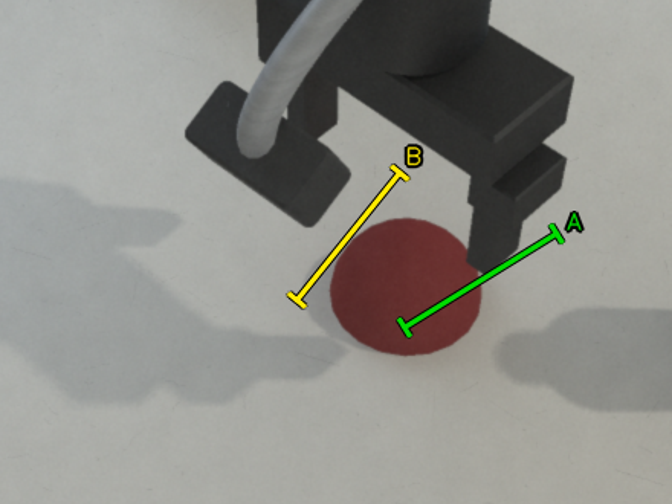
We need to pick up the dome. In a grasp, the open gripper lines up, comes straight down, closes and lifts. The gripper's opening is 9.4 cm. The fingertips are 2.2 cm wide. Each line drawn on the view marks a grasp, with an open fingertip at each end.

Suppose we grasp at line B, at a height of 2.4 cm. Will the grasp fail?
Yes.
